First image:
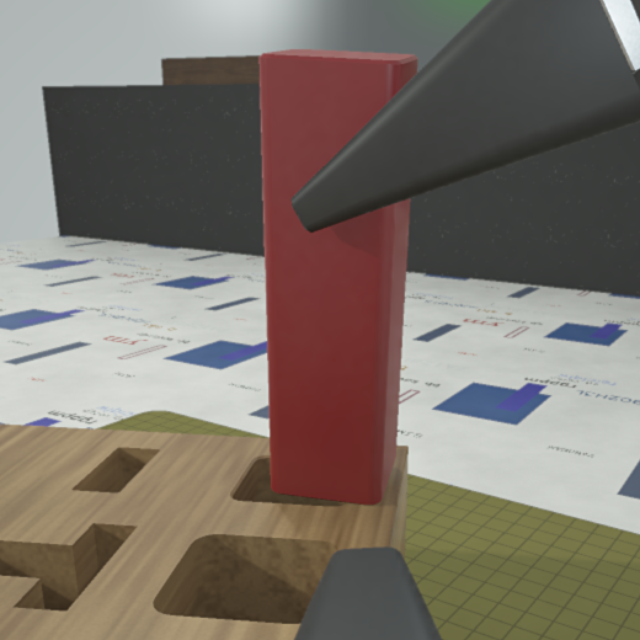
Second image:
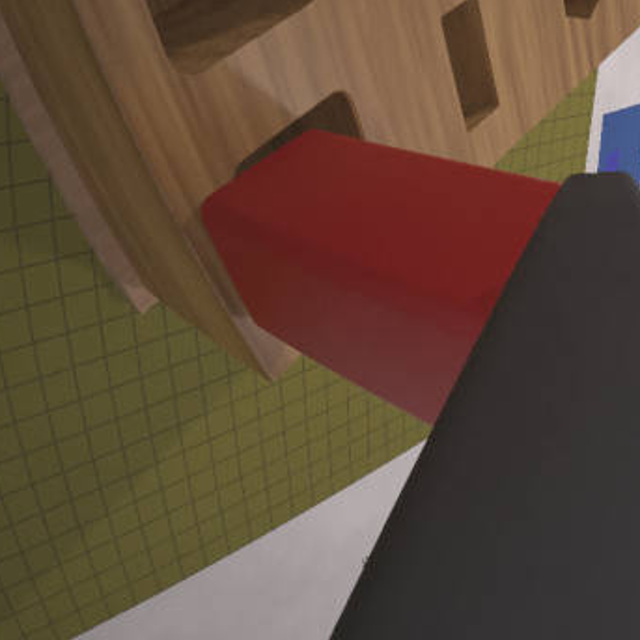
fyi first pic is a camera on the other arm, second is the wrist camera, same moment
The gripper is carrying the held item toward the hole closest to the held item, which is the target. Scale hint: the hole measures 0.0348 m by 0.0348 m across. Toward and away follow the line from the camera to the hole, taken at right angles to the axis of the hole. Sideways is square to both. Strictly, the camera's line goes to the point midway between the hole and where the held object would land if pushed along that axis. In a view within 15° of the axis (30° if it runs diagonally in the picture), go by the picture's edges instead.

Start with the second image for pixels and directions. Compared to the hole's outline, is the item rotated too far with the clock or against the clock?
with
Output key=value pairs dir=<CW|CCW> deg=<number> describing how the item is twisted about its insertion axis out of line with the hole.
dir=CW deg=4
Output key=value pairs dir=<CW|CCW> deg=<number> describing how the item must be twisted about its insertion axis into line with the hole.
dir=CCW deg=4
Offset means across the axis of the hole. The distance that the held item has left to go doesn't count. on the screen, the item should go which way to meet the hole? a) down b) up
b
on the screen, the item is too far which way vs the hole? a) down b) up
a
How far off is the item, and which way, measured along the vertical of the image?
10.1 mm toward the bottom
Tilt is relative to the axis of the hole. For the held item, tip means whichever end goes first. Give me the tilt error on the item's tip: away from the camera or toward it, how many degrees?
Away from the camera, 7°
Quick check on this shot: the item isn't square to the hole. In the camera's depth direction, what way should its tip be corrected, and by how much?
Toward the camera, 7°
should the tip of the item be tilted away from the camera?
no
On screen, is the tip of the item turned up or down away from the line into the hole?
down
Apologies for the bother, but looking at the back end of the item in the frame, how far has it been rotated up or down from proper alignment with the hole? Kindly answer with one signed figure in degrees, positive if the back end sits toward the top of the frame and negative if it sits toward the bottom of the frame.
+2°
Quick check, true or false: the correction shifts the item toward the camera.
False
